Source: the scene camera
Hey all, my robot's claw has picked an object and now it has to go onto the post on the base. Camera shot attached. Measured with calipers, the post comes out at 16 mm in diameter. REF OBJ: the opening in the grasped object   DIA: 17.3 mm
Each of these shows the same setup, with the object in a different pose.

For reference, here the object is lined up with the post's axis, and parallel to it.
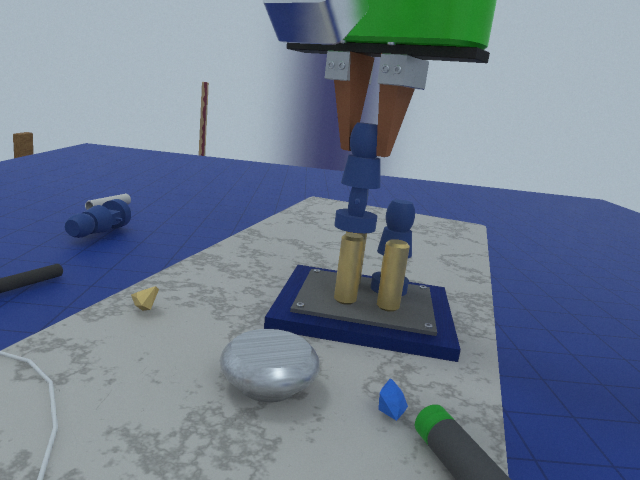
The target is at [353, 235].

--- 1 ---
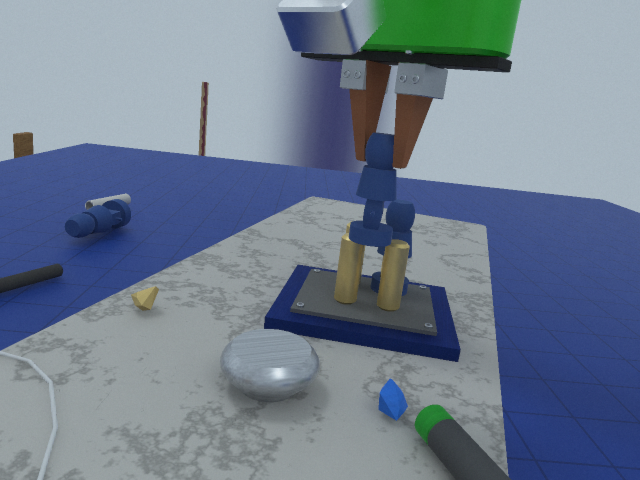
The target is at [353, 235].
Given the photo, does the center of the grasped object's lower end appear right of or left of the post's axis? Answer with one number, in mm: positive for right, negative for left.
10.9
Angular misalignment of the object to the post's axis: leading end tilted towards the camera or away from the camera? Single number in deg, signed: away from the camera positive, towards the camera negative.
0
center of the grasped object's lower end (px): [369, 240]

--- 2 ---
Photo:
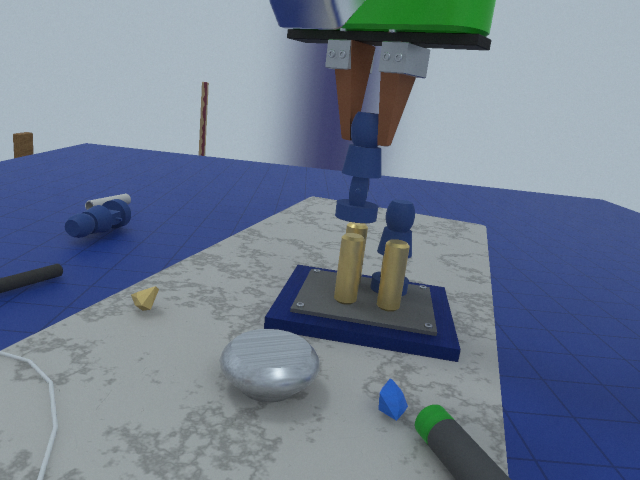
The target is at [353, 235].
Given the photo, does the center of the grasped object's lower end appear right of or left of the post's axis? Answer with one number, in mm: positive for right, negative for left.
-0.3
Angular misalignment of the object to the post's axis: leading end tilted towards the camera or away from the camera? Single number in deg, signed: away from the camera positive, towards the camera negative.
0
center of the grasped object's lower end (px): [355, 218]

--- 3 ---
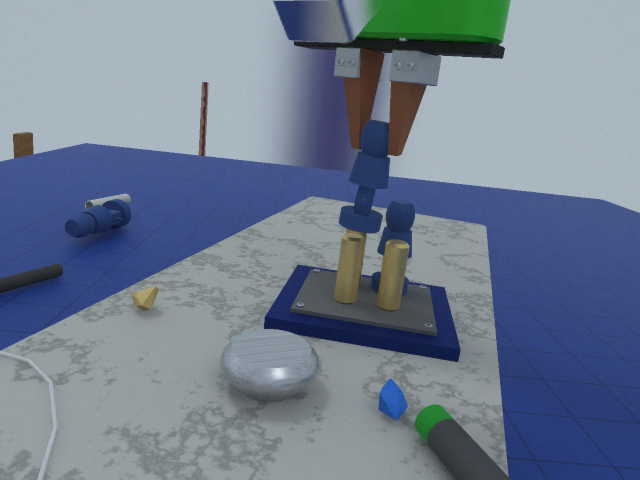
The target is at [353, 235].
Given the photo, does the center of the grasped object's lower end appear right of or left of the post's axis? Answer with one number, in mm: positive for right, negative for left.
2.7
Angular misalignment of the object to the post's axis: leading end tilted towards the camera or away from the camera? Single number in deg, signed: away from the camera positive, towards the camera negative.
2
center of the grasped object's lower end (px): [359, 226]

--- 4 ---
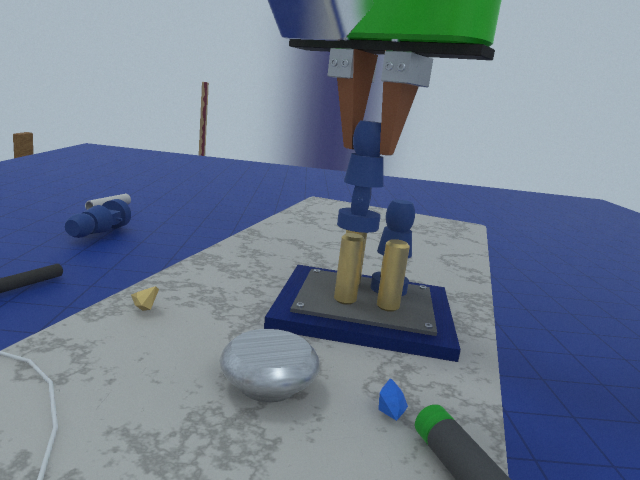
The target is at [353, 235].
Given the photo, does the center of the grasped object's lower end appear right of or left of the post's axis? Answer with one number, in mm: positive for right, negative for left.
1.9
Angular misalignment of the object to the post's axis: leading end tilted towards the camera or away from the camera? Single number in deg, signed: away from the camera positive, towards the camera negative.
0
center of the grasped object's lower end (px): [357, 227]

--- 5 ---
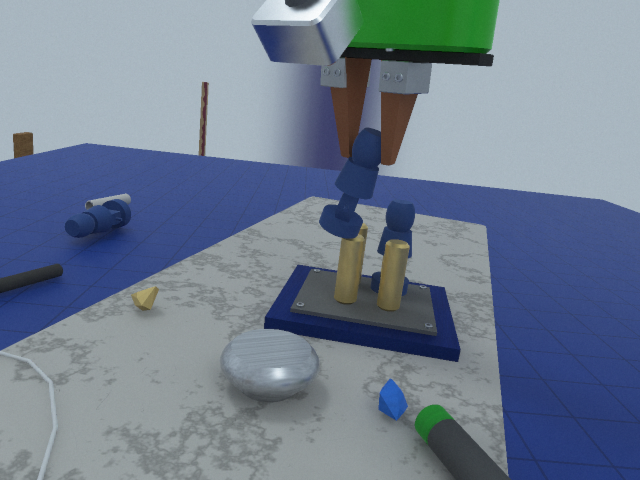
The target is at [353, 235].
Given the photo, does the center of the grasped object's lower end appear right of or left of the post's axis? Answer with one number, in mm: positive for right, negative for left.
-10.9
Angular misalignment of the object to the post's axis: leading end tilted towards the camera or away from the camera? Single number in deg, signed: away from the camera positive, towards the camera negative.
11
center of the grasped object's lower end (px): [338, 227]

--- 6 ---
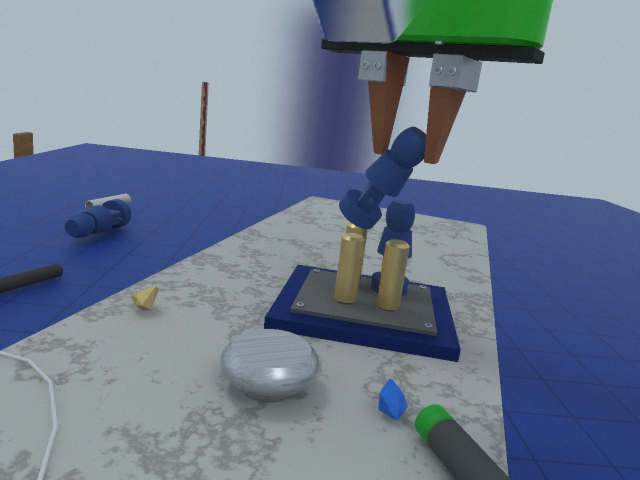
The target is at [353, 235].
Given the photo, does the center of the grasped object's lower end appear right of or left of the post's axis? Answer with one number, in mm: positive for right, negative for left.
-0.3
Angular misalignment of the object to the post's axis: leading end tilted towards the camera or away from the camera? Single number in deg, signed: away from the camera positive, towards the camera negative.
18
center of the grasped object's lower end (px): [356, 214]

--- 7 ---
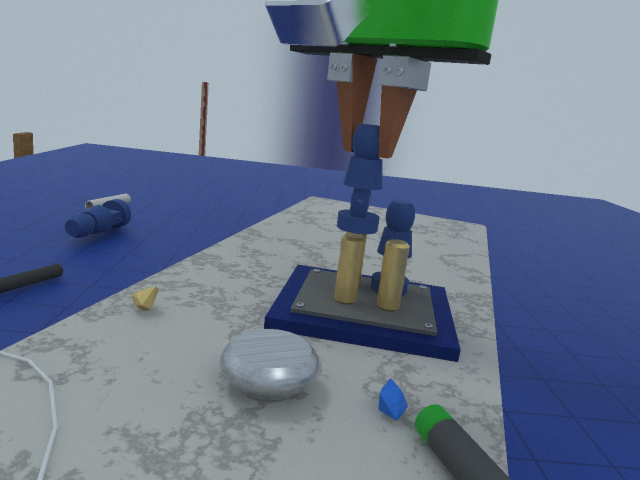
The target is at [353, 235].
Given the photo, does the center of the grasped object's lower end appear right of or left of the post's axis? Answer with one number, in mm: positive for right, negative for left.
1.6
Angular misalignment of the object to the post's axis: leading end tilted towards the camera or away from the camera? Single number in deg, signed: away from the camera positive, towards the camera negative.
0
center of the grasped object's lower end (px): [357, 228]
